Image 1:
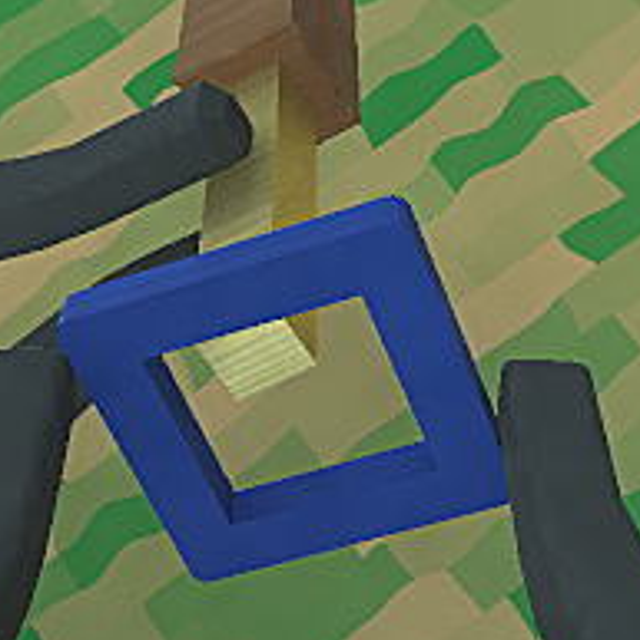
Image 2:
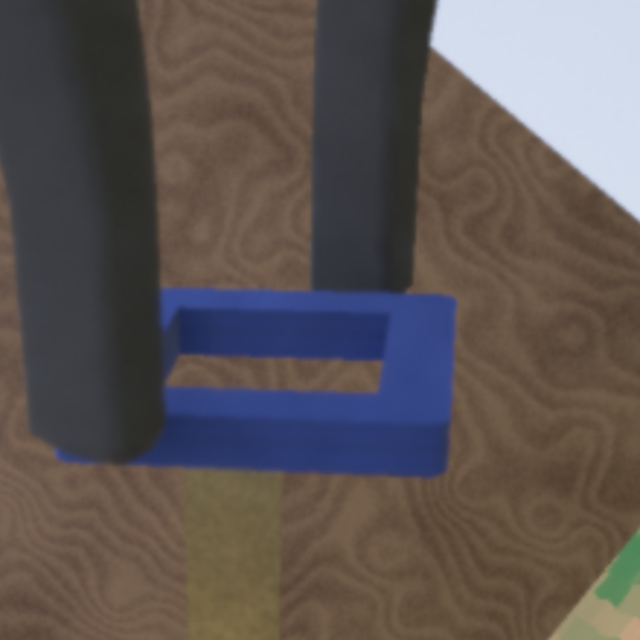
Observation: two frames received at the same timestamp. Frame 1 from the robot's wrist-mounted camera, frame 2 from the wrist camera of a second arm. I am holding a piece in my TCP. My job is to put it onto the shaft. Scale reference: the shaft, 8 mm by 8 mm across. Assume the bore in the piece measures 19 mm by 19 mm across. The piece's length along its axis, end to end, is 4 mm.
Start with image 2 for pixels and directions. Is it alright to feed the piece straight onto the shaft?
No. Roll the piece 9° anticlockwise, as seen from its rear end. Then slide it straight on.
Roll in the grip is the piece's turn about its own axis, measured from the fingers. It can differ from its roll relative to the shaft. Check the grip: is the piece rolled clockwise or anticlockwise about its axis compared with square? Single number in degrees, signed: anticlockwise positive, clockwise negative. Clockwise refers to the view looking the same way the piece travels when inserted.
22
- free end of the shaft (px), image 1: (253, 351)
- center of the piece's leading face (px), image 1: (295, 384)
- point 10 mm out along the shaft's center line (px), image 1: (249, 424)
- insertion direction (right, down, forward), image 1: [0.00, -0.54, 0.84]
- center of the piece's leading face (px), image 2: (270, 397)
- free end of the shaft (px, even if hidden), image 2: (232, 434)
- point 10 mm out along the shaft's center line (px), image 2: (232, 318)
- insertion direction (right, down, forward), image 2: [0.00, 0.87, 0.50]
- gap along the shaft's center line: 2 mm
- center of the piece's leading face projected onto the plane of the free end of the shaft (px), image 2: (269, 424)
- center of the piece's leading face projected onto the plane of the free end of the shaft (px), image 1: (295, 366)
